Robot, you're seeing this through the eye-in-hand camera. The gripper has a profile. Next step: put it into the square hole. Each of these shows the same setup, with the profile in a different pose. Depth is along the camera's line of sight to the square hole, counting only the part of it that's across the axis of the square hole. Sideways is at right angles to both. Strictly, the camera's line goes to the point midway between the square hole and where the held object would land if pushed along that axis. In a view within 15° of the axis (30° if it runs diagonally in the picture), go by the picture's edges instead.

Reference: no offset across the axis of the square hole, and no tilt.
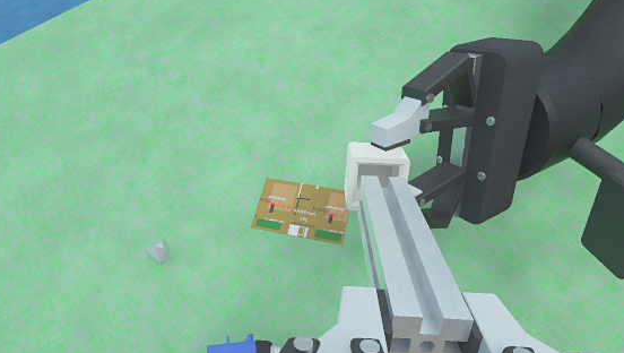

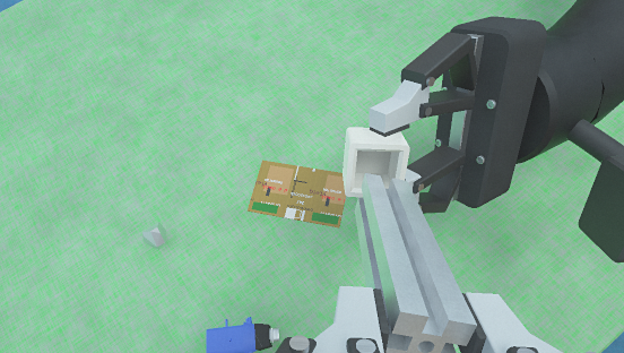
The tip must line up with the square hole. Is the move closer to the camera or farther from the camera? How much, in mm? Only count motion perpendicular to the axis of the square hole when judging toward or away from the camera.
6.0 mm closer
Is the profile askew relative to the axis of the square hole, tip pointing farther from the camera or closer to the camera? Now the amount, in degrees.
3 deg farther

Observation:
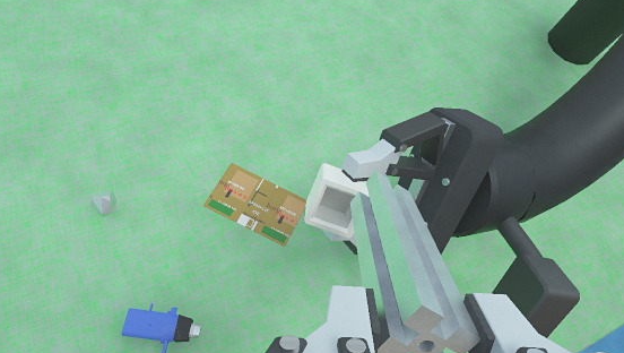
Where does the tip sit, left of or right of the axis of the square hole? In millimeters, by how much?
22.1 mm right
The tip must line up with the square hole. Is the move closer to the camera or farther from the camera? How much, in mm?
14.9 mm farther
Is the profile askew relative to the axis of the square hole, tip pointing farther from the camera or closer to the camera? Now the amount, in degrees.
1 deg farther

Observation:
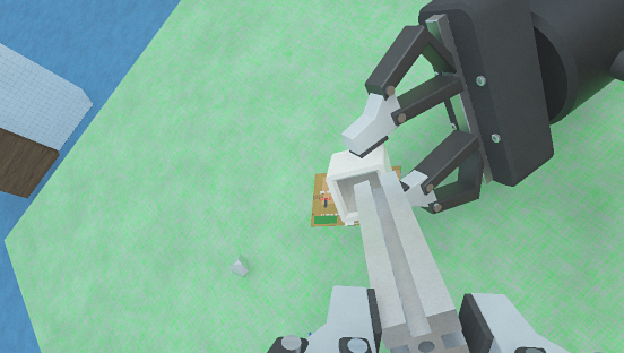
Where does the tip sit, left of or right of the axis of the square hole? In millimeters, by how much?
9.0 mm right
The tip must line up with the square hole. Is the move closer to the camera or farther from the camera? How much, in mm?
3.8 mm farther
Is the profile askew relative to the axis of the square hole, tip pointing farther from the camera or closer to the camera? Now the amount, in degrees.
9 deg farther

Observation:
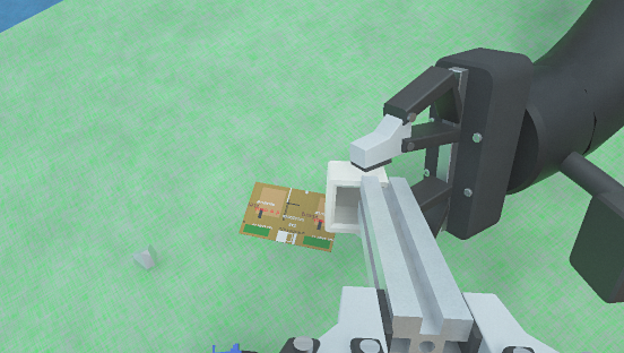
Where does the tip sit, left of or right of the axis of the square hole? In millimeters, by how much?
12.4 mm right
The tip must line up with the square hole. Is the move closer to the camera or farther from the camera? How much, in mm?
4.4 mm farther
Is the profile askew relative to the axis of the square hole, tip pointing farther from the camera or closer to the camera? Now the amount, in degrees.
2 deg farther

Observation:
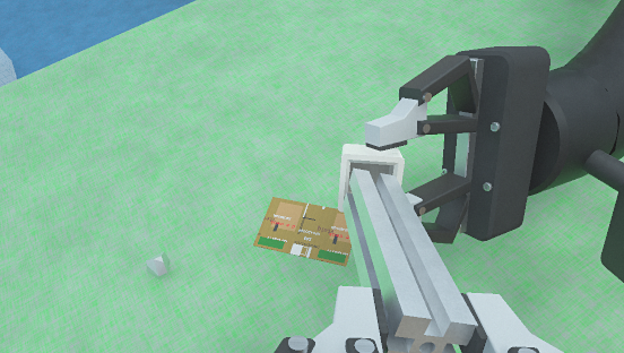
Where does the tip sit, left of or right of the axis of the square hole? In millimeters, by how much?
1.2 mm left
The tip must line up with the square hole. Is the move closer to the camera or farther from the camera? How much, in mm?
1.7 mm closer
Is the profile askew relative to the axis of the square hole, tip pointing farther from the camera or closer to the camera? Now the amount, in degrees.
9 deg closer

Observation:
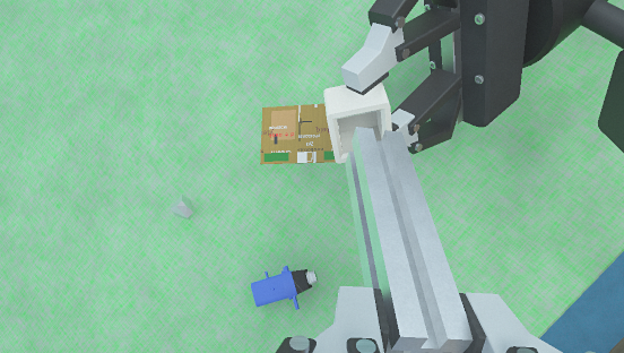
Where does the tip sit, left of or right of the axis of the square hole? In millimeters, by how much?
3.5 mm right
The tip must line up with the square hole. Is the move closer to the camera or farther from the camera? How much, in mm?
3.9 mm farther
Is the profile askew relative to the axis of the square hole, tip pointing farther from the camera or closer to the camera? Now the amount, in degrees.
0 deg

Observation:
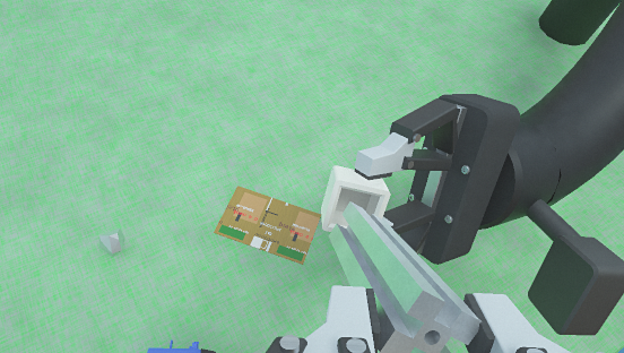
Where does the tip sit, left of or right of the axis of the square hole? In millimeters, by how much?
1.7 mm left
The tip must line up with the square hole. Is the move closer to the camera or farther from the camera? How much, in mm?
2.7 mm closer
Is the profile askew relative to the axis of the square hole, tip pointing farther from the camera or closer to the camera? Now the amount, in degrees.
7 deg farther
